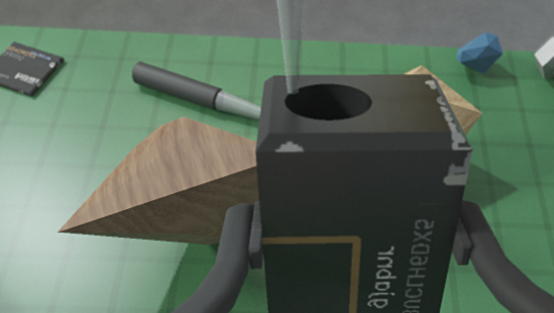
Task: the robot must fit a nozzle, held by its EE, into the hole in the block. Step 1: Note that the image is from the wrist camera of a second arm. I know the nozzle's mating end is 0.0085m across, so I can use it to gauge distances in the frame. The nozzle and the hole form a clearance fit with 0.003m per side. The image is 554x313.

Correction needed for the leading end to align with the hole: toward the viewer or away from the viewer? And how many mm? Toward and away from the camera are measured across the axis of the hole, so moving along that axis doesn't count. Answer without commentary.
0 mm

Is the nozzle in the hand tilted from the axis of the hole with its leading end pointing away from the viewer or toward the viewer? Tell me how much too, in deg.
0°

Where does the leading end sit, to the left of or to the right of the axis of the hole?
Left

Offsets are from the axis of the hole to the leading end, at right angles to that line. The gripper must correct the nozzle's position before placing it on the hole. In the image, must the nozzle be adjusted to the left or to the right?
To the right
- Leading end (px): (293, 91)
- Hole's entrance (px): (328, 100)
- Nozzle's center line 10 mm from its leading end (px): (291, 29)
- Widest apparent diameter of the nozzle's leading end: 10 px
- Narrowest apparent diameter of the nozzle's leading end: 4 px
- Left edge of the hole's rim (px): (284, 101)
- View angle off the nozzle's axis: 67°
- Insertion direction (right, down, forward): [-0.01, 0.79, 0.61]
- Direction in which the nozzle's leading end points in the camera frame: [-0.01, 0.79, 0.61]
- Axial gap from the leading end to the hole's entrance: 2 mm
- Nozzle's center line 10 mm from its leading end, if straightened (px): (291, 29)
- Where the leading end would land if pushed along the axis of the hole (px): (293, 102)
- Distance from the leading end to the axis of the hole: 6 mm
